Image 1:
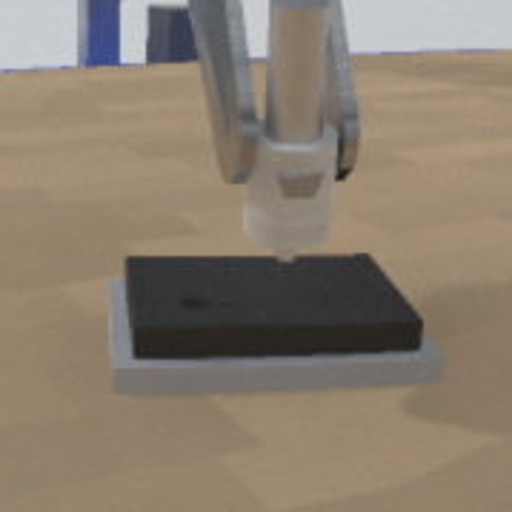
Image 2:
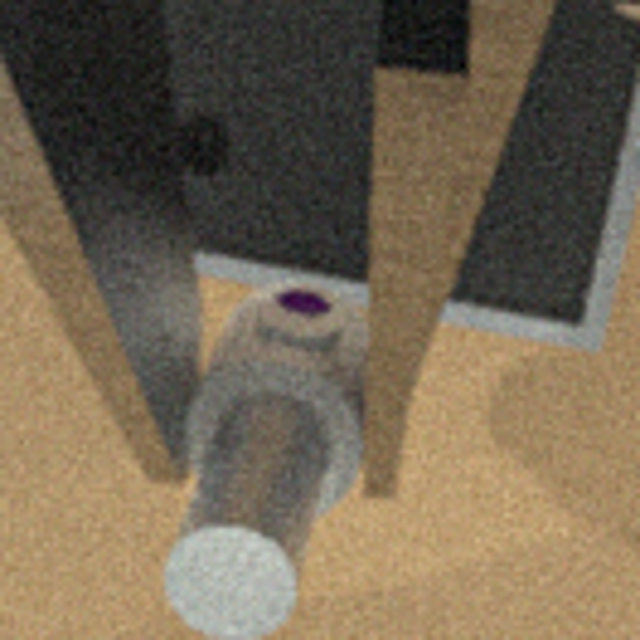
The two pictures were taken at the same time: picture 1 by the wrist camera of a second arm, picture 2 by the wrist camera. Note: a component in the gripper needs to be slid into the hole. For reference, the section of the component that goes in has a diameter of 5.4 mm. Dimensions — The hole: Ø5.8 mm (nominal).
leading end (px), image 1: (285, 257)
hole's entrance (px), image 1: (196, 303)
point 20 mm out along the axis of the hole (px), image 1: (199, 196)
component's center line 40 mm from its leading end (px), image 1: (298, 24)
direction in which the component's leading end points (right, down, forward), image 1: [0.00, 0.93, 0.37]
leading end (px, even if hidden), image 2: (306, 335)
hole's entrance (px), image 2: (202, 145)
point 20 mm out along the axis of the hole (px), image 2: (173, 172)
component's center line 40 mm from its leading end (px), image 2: (238, 558)
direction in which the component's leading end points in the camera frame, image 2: [0.04, -0.53, 0.85]
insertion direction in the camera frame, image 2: [-0.03, -0.37, 0.93]
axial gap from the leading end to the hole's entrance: 13 mm
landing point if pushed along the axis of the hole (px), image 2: (314, 306)
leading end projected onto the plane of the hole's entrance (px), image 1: (280, 330)

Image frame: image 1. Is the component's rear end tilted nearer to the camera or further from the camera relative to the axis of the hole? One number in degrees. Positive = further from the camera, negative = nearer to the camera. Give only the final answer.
-11

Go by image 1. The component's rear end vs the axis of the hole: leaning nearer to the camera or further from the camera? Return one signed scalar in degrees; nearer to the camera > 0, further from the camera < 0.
11

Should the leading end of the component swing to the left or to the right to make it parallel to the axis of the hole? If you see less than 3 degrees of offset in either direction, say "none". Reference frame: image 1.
none

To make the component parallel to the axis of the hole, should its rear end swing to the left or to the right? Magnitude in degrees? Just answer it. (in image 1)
0 degrees

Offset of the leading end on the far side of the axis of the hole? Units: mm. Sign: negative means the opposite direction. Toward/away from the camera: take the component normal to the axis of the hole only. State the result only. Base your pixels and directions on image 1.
-11

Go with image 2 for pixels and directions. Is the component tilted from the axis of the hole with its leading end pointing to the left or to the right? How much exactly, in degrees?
right, 4 degrees

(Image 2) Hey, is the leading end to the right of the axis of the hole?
yes

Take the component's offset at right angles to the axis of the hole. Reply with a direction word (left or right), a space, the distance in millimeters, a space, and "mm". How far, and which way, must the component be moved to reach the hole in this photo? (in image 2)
left 10 mm
